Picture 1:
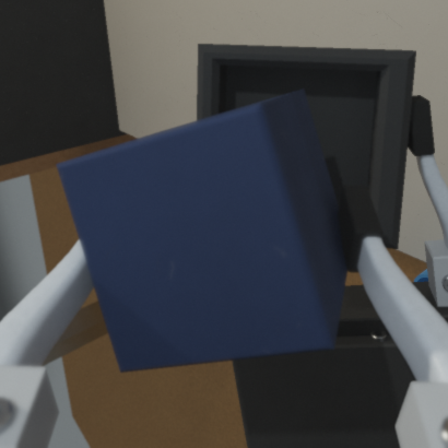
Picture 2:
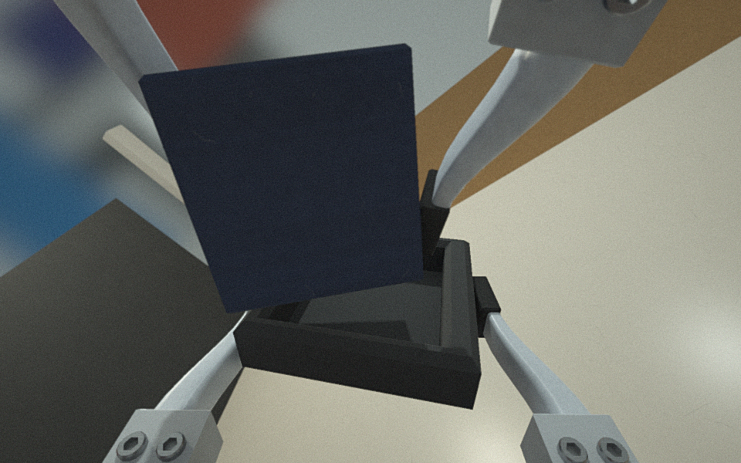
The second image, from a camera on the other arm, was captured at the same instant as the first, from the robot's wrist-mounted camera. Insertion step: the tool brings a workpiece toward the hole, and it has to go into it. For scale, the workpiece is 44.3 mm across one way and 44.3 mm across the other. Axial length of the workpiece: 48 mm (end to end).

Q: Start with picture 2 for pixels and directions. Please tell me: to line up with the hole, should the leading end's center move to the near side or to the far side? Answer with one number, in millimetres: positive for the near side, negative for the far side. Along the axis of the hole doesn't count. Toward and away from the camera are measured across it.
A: -6.0
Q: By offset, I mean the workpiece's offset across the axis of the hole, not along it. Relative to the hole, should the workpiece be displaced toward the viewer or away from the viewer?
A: Away from the viewer
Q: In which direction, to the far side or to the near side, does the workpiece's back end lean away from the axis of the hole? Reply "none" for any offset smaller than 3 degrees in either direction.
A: Far side
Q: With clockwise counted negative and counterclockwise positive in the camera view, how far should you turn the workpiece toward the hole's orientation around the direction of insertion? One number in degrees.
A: -20°
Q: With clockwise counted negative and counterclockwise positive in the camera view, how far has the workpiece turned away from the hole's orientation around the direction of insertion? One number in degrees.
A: +20°
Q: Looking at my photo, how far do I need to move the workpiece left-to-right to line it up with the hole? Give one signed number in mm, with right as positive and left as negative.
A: +12.8 mm
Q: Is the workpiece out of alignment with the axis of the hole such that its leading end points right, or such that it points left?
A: Right
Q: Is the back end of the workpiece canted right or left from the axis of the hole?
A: Left
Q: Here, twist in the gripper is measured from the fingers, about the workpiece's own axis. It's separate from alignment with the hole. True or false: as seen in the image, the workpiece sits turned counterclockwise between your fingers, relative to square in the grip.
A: True
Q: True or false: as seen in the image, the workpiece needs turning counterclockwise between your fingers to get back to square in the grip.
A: False
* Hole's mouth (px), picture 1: (293, 147)
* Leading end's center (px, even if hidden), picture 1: (251, 186)
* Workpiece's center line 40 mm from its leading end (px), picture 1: (199, 235)
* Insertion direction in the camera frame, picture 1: [0.19, -0.16, 0.97]
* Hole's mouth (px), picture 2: (369, 273)
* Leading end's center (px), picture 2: (326, 251)
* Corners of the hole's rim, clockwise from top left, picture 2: (322, 230), (445, 243), (443, 340), (266, 313)
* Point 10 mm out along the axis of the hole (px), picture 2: (369, 246)
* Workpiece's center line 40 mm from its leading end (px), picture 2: (296, 102)
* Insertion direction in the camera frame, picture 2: [0.00, 0.87, 0.49]
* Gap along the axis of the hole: 12.7 mm
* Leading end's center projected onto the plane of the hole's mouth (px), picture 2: (328, 286)
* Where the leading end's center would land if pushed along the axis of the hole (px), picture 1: (257, 174)
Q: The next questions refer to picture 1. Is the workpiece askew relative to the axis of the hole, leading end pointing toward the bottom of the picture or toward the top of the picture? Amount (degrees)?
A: Down, 2 degrees
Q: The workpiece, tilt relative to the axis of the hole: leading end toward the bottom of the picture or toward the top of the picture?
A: Down
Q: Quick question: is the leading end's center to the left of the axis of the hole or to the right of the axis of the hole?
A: Left
